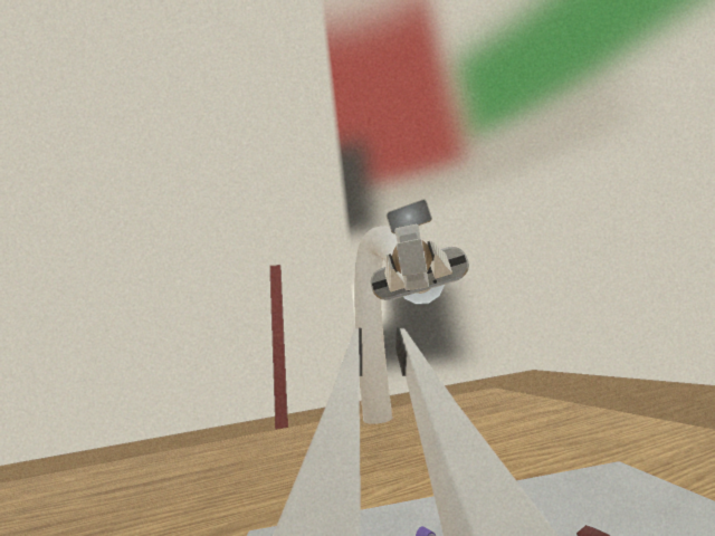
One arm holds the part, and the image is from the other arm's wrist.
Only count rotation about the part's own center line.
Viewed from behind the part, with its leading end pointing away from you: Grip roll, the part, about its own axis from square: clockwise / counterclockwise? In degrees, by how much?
8 degrees counterclockwise
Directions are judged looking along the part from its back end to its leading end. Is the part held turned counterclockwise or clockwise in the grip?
Counterclockwise
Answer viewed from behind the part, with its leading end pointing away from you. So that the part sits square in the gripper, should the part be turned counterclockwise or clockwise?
Clockwise
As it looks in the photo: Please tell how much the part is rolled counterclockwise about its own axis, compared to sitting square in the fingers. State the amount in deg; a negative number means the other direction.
-8
